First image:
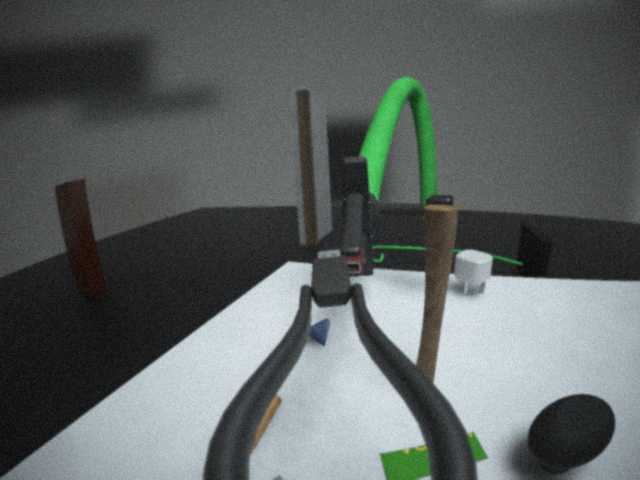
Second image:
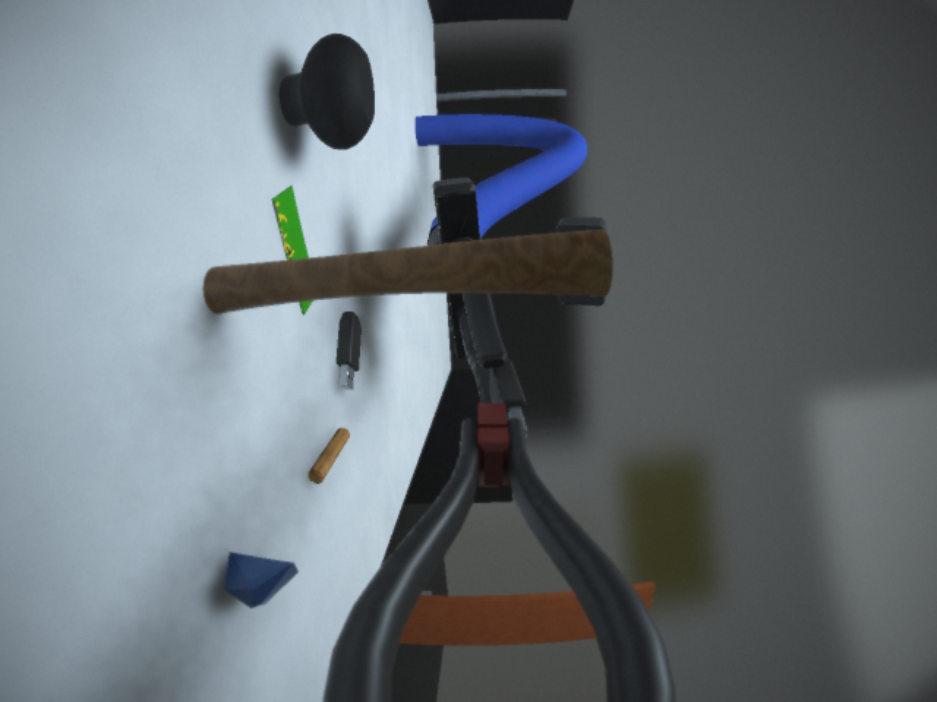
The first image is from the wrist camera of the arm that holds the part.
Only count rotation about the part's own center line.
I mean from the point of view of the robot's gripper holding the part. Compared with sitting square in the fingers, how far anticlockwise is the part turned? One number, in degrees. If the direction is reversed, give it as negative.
5
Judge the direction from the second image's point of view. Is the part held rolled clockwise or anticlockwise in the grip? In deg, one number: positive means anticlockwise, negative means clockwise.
-5
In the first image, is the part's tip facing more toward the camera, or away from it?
Away
